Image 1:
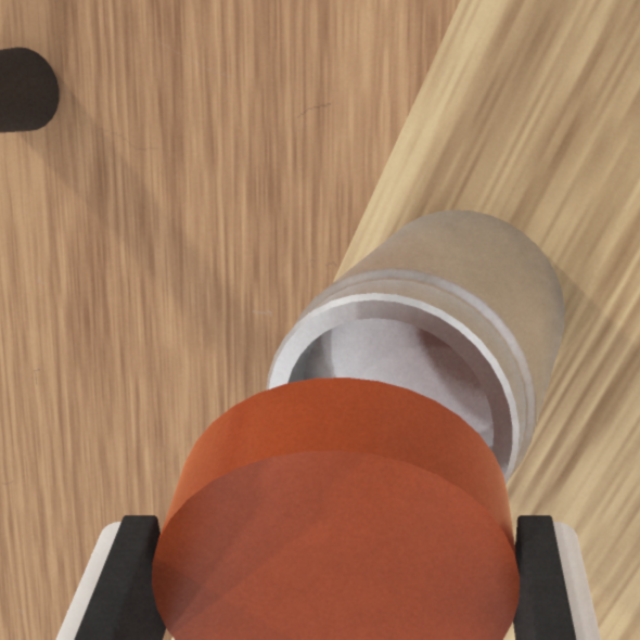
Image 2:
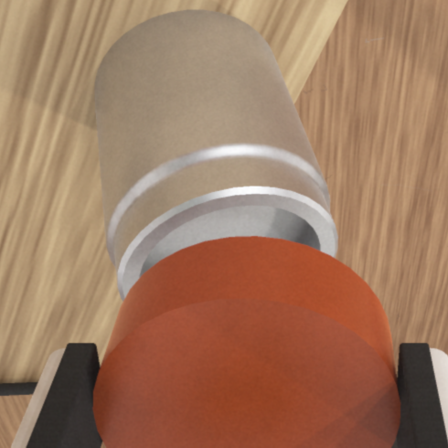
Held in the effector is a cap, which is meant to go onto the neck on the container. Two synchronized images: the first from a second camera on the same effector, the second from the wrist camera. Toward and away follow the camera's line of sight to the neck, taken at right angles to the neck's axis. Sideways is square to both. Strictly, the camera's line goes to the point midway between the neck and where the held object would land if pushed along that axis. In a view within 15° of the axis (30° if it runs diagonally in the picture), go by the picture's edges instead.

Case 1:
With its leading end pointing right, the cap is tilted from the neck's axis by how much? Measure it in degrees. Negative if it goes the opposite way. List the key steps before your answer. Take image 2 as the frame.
Leading end at (253, 346)
10 mm back along its center line: (250, 386)
If it were straight, that would be at (264, 392)
The difference has a component of 13.0 px left
At about 5.36 px/mm, that's 13.0 / 5.36 = 2.4 mm
Its tail end leans asin(2.4 / 10) = 14° that way, so its leading end points right
Final answer: 14
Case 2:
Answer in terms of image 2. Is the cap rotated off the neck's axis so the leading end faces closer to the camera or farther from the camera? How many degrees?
Farther, 15 deg
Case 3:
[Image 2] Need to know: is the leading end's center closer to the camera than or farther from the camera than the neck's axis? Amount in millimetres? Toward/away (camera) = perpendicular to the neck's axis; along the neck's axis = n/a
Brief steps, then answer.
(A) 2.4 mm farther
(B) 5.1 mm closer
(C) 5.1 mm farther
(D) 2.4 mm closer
Image 2: leading end at (253, 346), neck at (232, 270)
Image 1: leading end at (344, 510), neck at (385, 422)
Let g be the gap along the axis, d the offset away from image 2's camera, and s the offset to the right in image 2
s ≈ 0.5 mm
In image 2 it looks 15.6 mm out along the axis: 0.79 g + 0.61 d = 15.6
In image 1 it looks 15.8 mm out along the axis: 0.51 g - 0.69 d + 0.5 s = 15.8
Solving: g = 23.7 mm, d = -5.1 mm
Final answer: B
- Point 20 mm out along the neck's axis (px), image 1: (351, 473)
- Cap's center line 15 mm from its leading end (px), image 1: (337, 583)
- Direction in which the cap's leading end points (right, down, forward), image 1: [0.00, -0.44, 0.90]
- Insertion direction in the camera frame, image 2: [-0.27, -0.61, 0.75]
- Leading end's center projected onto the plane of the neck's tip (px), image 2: (231, 256)
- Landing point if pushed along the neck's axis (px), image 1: (385, 446)
